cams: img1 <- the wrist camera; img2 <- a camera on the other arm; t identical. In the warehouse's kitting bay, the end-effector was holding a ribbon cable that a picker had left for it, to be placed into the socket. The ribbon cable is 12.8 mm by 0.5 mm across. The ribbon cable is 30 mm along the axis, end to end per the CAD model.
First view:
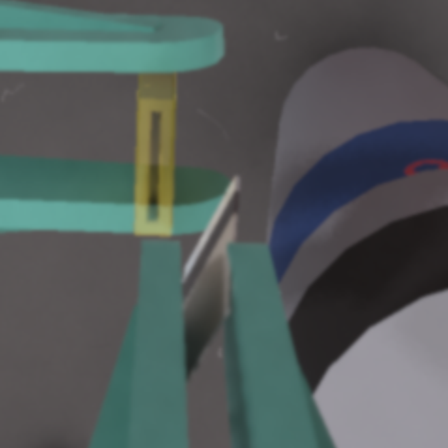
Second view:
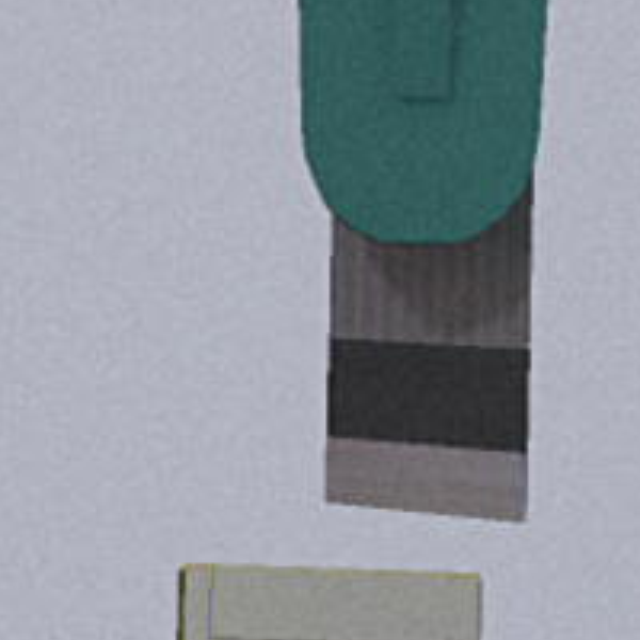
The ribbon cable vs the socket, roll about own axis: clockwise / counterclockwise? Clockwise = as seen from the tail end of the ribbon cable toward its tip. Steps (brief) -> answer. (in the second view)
Across its tip, its midline runs from [326, 502] to [524, 522]
Matched to the socket, that would run from [314, 508] to [532, 516]
So it's rolled about 25° clockwise
=> Clockwise

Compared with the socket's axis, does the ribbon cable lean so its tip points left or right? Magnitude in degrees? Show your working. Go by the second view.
Tip at [423, 512]
10 mm back along its center line: [426, 343]
If it were straight, that would be at [426, 342]
The difference has a component of 0.1 px right
At about 17.02 px/mm, that's 0.1 / 17.02 = 0.0 mm
Its tail end leans asin(0.0 / 10) = 0° that way
=> 0 deg

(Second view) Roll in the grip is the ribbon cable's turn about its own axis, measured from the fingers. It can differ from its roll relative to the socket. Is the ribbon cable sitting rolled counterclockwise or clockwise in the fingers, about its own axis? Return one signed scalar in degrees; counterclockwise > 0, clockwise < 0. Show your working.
Across its tip, its midline runs from [326, 502] to [524, 522]
Square in the fingers, that would run from [314, 508] to [532, 516]
So it's rolled about 25° clockwise
=> -25

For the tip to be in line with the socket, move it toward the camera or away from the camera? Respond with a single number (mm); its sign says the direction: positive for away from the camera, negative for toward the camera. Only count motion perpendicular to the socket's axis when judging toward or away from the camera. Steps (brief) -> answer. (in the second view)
The second view: tip at [423, 512], socket at [330, 571]
The first view: tip at [212, 222], socket at [154, 168]
Let g be the gap along the axis, d the offset away from the second view's camera, and s the offset to the right in the second view
s ≈ 5.2 mm
In the second view it looks 3.6 mm out along the axis: 1.0 g + 0.09 d = 3.6
In the first view it looks 6.7 mm across the axis (right is positive): 1.0 d = 6.7
Solving: g = 3.0 mm, d = 6.7 mm
=> -6.7

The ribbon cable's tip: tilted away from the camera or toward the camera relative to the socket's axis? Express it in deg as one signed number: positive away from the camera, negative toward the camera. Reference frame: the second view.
5

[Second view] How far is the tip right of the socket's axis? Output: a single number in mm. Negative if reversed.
5.2
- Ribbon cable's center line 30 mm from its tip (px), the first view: [196, 365]
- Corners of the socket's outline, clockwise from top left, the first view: [151, 113], [160, 113], [157, 222], [148, 222]
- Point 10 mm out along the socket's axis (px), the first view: [154, 203]
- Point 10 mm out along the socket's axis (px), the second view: [334, 392]
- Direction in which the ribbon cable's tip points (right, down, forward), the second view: [-0.02, 1.00, 0.03]
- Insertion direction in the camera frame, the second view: [-0.03, 1.00, -0.06]
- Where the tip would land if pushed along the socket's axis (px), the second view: [422, 563]
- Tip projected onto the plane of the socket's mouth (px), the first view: [211, 211]

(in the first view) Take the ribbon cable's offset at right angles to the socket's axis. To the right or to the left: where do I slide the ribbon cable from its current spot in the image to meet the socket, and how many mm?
To the left, 6.3 mm
